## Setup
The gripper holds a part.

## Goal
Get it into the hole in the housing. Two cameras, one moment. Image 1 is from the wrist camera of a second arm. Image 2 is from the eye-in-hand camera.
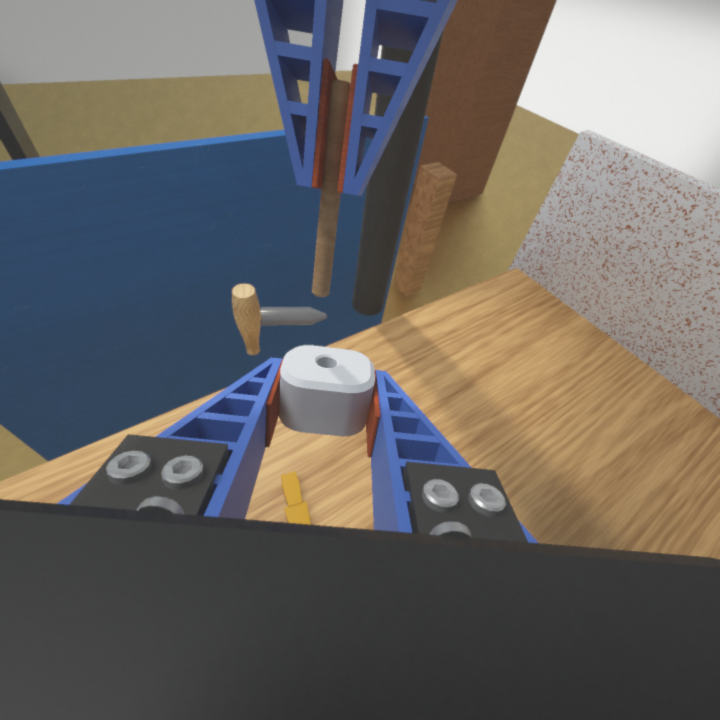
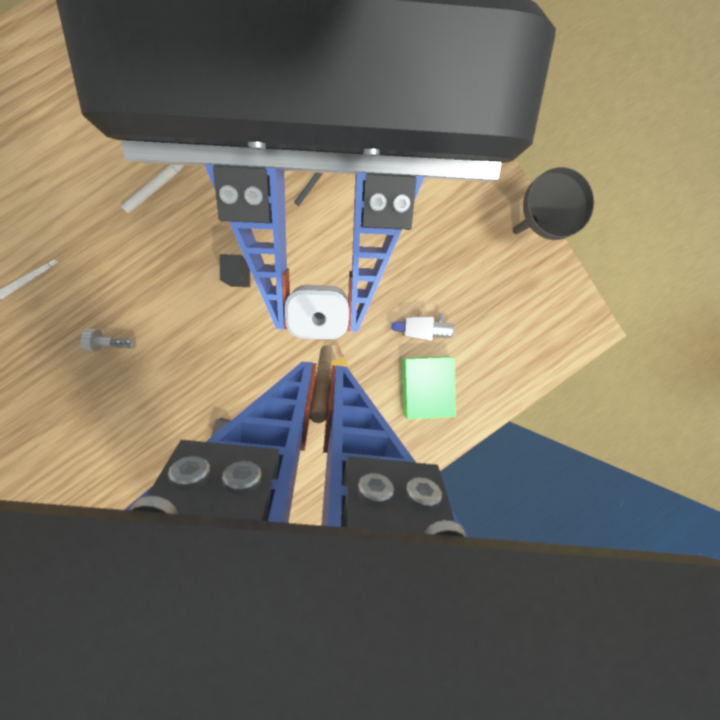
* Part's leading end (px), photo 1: (320,294)
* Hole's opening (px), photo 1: (327,361)
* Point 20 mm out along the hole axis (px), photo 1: (335,289)
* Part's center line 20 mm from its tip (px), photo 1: (328,212)
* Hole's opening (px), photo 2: (318,319)
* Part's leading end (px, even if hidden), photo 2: (326,350)
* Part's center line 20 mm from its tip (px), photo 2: (323,374)
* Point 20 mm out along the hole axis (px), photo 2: (315,333)
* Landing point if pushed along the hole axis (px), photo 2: (327,338)
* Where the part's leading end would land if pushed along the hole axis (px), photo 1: (315,344)
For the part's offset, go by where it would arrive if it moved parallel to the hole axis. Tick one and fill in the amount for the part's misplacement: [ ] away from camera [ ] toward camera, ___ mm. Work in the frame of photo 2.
Away from camera, 7 mm
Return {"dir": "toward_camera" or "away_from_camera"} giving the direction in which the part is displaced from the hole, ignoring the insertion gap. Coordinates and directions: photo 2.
{"dir": "away_from_camera"}
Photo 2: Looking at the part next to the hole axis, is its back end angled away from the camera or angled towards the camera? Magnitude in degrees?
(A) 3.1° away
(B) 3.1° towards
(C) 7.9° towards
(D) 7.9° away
A
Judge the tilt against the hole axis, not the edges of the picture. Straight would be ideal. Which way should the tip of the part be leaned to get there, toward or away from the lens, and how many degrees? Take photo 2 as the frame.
Away from the lens, 3.1°
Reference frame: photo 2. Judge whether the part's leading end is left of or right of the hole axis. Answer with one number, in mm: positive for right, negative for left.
5
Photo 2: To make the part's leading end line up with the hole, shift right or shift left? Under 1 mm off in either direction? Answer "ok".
Left
